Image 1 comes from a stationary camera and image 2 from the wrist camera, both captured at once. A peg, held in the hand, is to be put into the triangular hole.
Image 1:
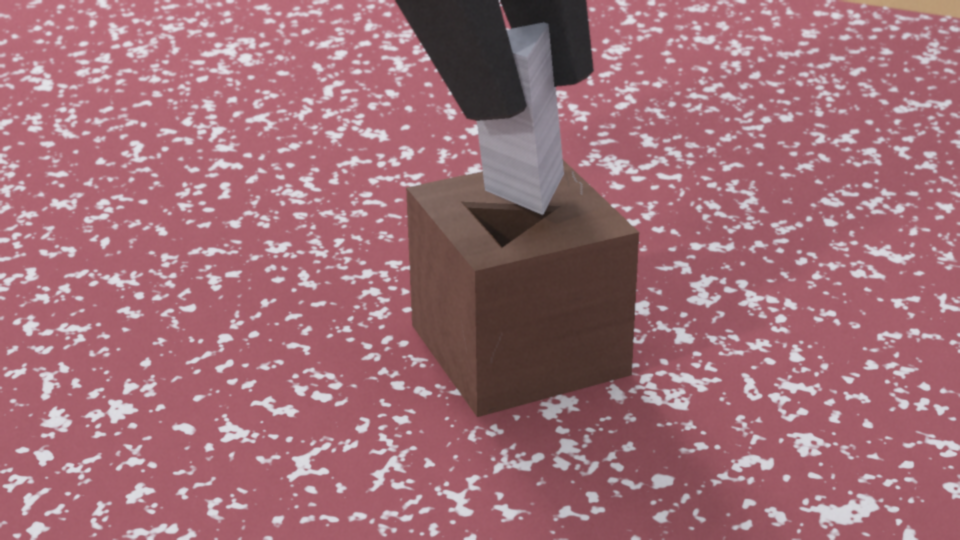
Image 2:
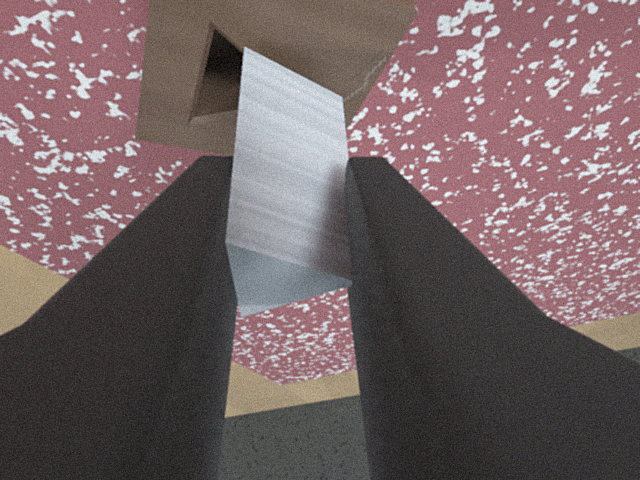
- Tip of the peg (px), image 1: (530, 192)
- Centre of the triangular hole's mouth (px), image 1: (507, 218)
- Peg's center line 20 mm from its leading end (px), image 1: (521, 104)
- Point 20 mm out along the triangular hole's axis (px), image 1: (507, 129)
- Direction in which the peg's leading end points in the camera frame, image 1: [0.11, 0.85, 0.52]
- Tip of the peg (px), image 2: (280, 96)
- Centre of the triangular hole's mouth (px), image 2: (235, 88)
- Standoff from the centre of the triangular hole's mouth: 3 mm
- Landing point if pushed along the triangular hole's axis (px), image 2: (279, 83)
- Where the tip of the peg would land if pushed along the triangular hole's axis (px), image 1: (530, 205)
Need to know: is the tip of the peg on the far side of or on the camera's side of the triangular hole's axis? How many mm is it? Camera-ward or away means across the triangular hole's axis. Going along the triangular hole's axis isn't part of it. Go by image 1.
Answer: 5 mm to the far side
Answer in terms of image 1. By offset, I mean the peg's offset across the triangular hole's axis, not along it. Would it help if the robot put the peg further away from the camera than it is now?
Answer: No
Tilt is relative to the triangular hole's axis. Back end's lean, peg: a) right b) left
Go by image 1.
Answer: b
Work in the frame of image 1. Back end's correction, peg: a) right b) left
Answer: a
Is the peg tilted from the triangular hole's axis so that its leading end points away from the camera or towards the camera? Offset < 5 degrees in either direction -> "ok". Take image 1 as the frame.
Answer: ok
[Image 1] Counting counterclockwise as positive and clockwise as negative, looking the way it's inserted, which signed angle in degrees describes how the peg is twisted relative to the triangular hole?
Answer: 20°
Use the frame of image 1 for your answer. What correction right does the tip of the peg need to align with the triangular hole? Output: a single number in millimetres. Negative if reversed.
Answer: -5
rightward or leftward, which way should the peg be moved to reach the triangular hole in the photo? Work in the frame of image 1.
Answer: leftward
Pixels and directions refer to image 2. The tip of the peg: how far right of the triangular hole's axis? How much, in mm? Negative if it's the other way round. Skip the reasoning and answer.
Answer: 7
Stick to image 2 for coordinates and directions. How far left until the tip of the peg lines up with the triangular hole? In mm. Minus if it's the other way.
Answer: 7
